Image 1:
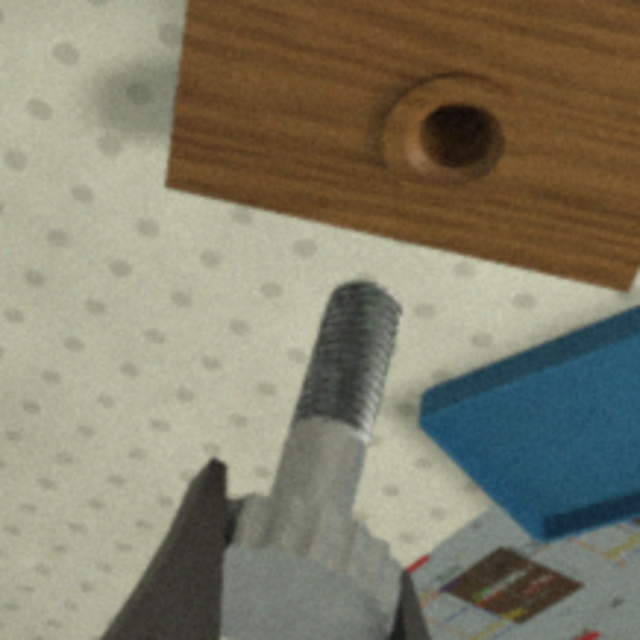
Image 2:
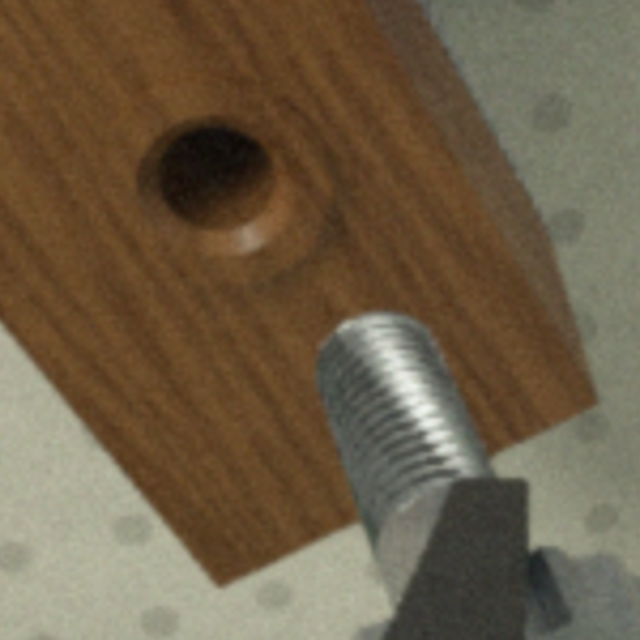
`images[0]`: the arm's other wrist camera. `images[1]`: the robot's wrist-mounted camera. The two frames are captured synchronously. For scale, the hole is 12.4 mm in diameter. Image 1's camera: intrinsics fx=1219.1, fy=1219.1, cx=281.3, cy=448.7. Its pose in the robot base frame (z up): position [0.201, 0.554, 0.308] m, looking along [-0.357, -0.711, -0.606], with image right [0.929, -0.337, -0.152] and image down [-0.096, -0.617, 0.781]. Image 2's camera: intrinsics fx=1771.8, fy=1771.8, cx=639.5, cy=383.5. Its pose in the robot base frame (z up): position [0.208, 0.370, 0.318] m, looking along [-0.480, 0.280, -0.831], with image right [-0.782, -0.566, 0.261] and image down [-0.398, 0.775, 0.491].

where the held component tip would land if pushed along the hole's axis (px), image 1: (381, 187)
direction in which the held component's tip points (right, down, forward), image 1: [0.24, -0.78, 0.58]
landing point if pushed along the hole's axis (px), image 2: (359, 209)

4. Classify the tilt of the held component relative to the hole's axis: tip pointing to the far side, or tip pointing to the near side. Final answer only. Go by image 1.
near side

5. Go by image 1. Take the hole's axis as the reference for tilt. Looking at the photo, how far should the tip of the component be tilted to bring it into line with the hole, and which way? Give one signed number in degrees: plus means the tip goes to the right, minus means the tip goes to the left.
-6°

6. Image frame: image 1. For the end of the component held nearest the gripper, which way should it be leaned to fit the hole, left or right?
right
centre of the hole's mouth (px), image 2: (216, 187)
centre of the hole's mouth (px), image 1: (454, 143)
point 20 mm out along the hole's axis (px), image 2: (213, 279)
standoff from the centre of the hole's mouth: 31.7 mm
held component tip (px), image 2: (376, 363)
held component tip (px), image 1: (365, 305)

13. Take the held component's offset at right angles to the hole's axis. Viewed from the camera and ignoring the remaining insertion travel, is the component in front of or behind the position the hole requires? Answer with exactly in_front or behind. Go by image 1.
behind

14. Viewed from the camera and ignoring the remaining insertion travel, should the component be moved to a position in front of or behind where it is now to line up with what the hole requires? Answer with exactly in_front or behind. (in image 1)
in_front

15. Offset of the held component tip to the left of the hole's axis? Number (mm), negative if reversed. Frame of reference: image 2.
-14.9

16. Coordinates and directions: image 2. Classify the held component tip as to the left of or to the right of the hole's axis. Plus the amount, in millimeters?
14.9 mm right
